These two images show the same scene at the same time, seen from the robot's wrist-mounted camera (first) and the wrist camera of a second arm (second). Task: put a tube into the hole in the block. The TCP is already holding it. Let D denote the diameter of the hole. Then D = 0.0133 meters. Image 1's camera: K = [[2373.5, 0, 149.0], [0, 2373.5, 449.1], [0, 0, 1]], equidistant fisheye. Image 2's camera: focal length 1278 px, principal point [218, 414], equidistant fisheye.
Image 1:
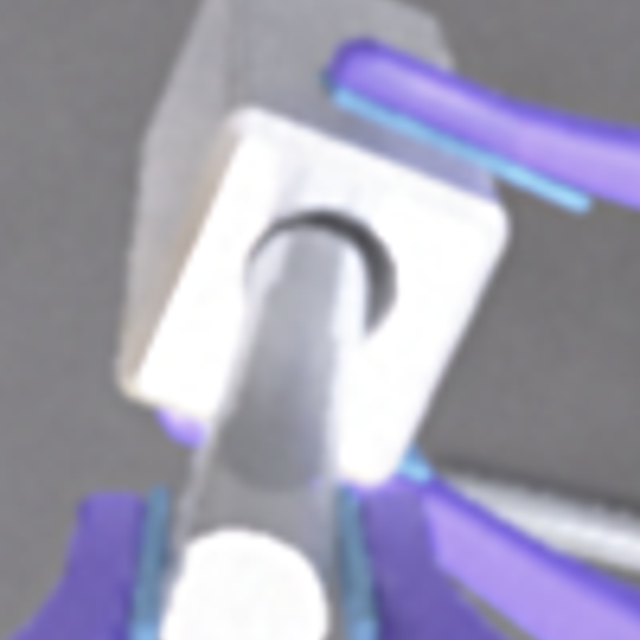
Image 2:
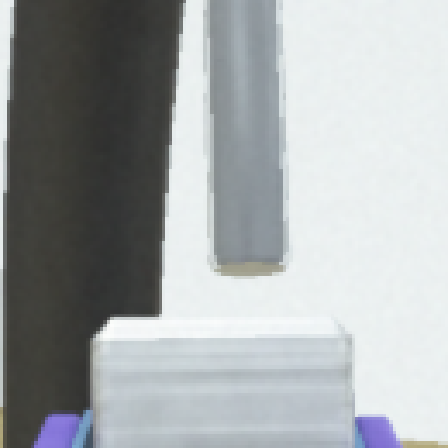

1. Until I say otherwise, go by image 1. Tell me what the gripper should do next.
Tilt the tube's back end 5.0° right and 3.0° farther from the camera, pivoting on its tip. Move the tube 3 mm farther from the camera. Then push it straight in.
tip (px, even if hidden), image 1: [308, 281]
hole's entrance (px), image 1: [319, 284]
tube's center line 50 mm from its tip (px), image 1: [260, 510]
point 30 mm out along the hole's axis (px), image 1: [332, 419]
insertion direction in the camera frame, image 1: [0.03, -0.41, 0.91]
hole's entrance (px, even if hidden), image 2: [236, 322]
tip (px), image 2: [249, 269]
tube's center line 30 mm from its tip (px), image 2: [243, 38]
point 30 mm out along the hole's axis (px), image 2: [231, 76]
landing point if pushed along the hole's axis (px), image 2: [250, 323]
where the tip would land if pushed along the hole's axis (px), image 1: [305, 256]
